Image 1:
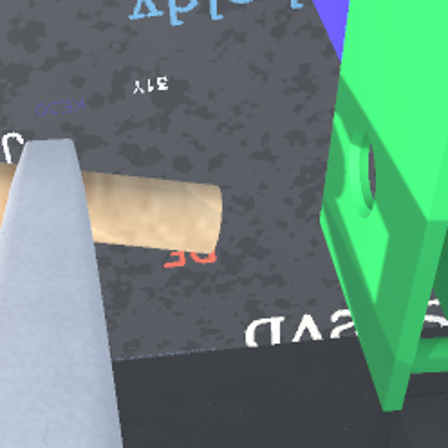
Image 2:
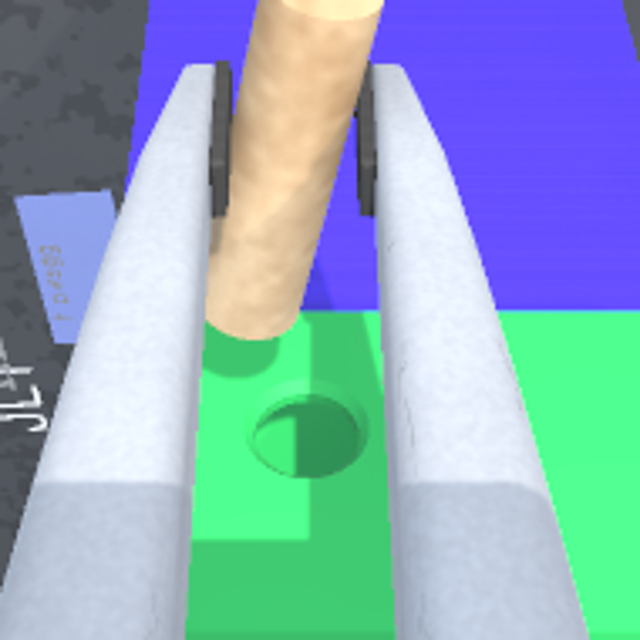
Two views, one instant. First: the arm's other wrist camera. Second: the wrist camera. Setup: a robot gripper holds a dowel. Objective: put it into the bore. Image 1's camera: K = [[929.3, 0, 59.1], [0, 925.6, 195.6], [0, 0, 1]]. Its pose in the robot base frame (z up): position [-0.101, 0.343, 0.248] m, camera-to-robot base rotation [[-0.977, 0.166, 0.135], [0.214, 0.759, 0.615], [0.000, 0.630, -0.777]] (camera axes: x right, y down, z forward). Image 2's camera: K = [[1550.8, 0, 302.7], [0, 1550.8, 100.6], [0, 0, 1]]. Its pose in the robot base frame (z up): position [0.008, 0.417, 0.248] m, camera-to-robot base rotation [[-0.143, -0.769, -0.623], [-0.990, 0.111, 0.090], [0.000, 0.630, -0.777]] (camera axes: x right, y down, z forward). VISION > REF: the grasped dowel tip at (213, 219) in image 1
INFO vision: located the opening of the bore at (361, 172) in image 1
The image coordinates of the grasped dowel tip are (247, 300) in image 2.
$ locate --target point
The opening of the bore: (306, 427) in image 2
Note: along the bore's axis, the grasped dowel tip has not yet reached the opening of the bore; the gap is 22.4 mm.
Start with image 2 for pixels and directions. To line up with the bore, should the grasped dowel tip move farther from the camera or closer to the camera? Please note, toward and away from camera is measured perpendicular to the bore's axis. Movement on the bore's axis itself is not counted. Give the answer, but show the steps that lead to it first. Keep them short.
Image 2: leading end at (247, 300), bore at (306, 427)
Image 1: leading end at (213, 219), bore at (361, 172)
Let g be the gap along the axis, d the offset away from image 2's camera, and s the offset to the right in image 2
s ≈ -6.1 mm
In image 2 it looks 12.5 mm out along the axis: 0.63 g + 0.78 d + 0.02 s = 12.5
In image 1 it looks 22.2 mm out along the axis: 0.96 g + 0.21 d - 0.16 s = 22.2
Solving: g = 22.6 mm, d = -2.0 mm
Final answer: farther
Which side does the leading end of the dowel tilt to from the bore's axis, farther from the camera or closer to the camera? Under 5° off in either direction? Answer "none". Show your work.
If it were straight, the dowel would be seen about 44° from end-on
It's seen about 45° from end-on
Its tail end leans 45 - 44 = 1° farther from the camera, so its leading end points closer to the camera
Final answer: none
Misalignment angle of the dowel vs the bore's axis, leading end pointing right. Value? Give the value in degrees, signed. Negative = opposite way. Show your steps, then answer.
Leading end at (247, 300)
30 mm back along its center line: (304, 66)
If it were straight, that would be at (240, 66)
The difference has a component of 64.3 px right
At about 11.21 px/mm, that's 64.3 / 11.21 = 5.7 mm
Its tail end leans asin(5.7 / 30) = 11° that way, so its leading end points left
Final answer: -11
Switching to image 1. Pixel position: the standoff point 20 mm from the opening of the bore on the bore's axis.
(228, 180)
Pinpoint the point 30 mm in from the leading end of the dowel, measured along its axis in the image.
(19, 199)
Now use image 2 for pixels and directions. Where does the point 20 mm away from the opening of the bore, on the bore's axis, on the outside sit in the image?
(306, 302)
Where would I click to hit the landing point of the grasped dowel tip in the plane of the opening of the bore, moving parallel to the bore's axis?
(252, 442)
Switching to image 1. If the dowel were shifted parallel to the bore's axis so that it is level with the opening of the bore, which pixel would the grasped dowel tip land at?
(360, 211)
